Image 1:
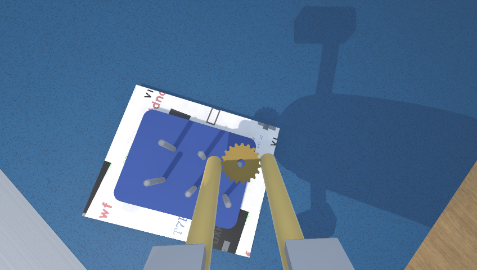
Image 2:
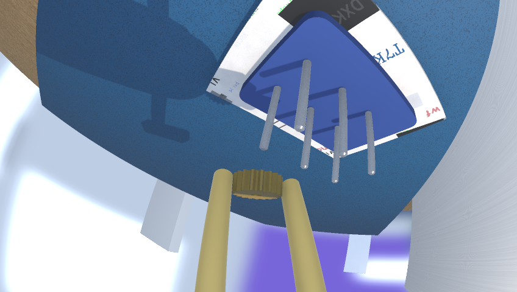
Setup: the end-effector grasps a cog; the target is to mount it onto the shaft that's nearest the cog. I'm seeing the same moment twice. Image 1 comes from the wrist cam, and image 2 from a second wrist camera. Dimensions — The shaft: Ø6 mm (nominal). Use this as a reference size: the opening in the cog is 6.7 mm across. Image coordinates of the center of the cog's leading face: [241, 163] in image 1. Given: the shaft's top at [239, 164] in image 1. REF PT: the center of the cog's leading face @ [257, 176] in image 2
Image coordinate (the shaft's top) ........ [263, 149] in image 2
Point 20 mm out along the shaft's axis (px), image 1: [242, 164]
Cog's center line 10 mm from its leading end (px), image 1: [241, 163]
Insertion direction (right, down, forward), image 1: [-0.13, 0.17, 0.98]
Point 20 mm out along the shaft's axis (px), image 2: [256, 176]
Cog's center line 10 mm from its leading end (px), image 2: [256, 191]
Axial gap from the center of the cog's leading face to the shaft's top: 20 mm
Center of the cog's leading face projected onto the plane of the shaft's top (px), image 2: [264, 150]
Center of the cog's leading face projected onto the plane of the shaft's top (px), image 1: [238, 164]
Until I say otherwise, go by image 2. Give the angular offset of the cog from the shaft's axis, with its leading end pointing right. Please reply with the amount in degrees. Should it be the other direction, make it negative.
-9
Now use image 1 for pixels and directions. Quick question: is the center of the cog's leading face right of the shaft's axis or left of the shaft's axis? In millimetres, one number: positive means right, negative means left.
-1
